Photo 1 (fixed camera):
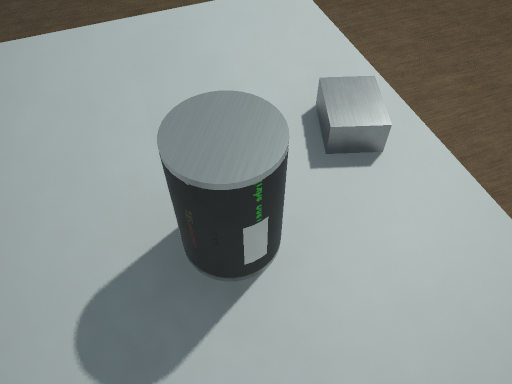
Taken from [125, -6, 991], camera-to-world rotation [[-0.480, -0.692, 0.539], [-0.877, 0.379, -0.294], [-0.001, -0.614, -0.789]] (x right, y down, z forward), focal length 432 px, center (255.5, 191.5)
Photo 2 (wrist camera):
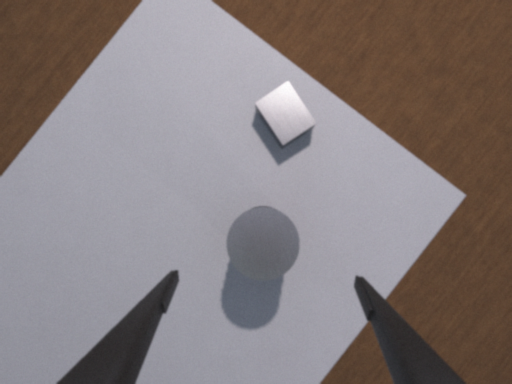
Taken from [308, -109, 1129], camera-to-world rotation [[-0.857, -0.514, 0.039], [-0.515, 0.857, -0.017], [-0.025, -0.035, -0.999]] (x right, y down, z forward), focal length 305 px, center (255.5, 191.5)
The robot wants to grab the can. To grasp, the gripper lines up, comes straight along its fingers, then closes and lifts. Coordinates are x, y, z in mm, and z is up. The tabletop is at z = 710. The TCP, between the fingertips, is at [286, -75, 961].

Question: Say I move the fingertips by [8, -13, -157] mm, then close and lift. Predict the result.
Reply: It's held firmly, and lifts cleanly.

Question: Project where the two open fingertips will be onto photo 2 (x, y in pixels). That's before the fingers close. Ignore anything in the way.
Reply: [219, 225] and [309, 227]

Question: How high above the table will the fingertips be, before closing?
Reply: 94 mm
